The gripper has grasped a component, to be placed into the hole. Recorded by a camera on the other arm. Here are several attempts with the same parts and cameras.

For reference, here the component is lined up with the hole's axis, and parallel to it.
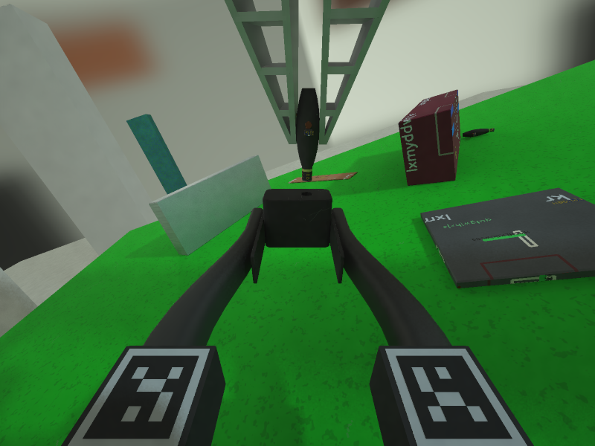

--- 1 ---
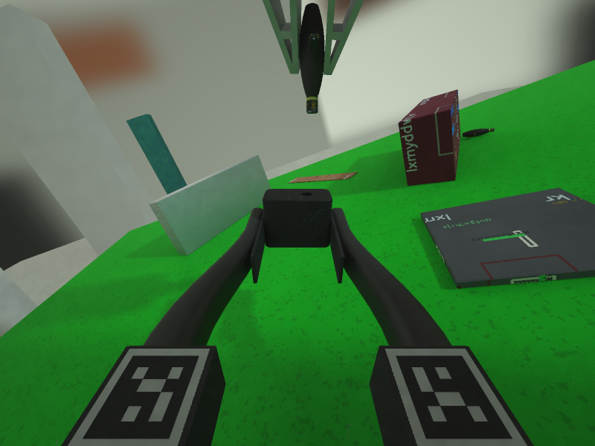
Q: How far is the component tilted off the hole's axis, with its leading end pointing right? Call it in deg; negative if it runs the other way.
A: 1

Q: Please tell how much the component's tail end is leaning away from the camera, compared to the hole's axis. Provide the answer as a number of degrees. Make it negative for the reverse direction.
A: 13
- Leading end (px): [312, 112]
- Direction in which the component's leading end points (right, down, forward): [0.02, 0.98, 0.22]

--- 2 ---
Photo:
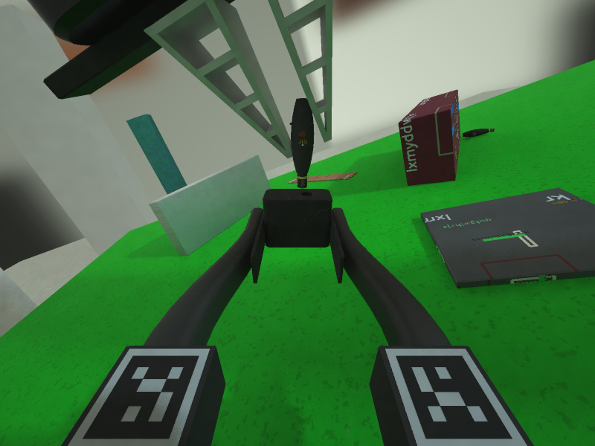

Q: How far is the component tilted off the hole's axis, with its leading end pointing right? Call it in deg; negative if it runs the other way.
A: 0

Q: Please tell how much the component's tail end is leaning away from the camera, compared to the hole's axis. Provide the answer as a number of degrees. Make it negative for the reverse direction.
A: 0
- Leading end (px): [302, 187]
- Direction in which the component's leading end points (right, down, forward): [0.00, 0.90, 0.43]
